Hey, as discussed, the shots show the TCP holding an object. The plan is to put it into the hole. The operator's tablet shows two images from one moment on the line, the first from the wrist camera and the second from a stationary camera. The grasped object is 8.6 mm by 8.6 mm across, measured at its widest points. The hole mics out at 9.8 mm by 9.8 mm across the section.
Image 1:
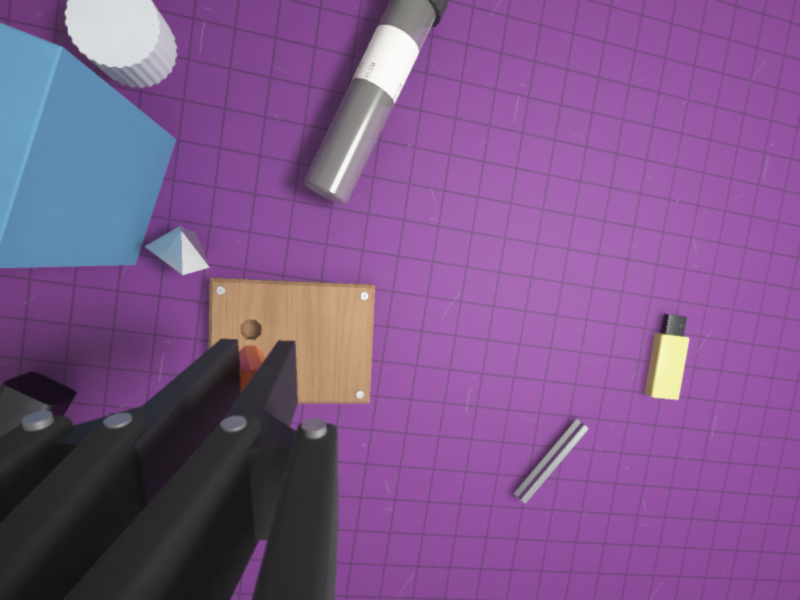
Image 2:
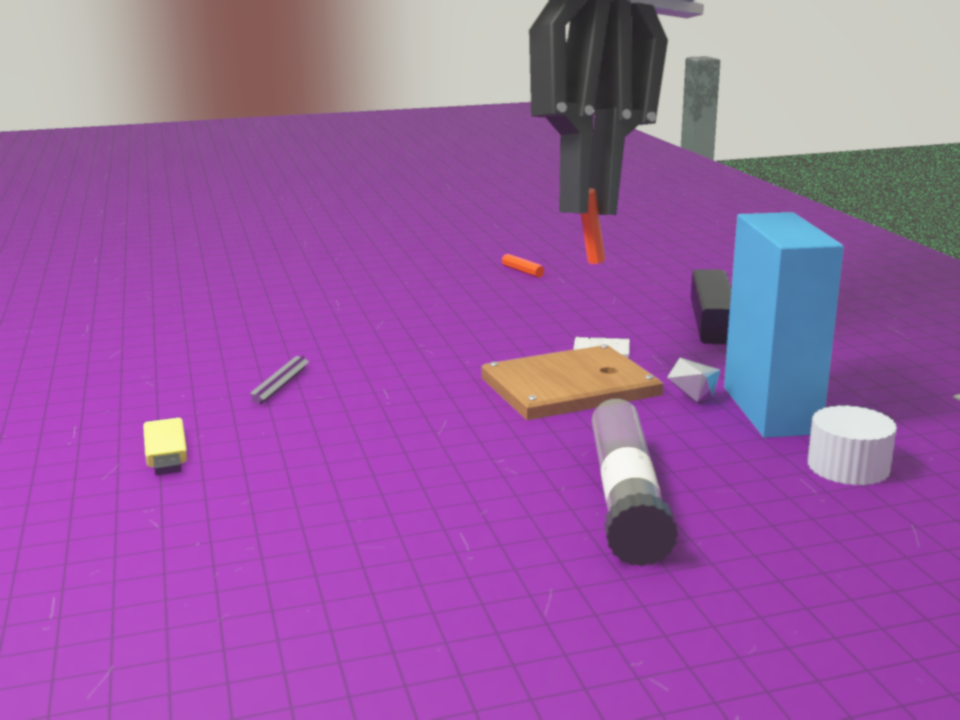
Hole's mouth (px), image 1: (250, 329)
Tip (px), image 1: (250, 357)
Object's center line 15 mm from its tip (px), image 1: (252, 366)
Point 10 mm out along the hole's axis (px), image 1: (247, 332)
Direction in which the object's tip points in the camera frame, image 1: [-0.36, -0.08, 0.93]
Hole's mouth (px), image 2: (609, 370)
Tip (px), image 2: (596, 260)
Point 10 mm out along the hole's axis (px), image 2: (609, 353)
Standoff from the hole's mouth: 63 mm
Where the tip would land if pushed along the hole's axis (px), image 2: (593, 372)
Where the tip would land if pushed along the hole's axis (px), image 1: (270, 330)
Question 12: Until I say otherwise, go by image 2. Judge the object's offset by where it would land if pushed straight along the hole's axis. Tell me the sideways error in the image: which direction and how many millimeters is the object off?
Left, 8 mm
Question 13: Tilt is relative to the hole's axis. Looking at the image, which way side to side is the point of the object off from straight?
Right
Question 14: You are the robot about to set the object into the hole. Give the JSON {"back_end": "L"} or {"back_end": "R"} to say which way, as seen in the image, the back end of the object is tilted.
{"back_end": "L"}
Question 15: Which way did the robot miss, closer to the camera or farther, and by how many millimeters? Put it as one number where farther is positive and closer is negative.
-4 mm
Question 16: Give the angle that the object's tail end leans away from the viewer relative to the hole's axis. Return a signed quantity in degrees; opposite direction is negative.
-6
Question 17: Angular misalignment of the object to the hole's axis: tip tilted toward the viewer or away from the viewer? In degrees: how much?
Away, 6°
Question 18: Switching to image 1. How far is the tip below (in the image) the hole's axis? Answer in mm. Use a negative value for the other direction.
1
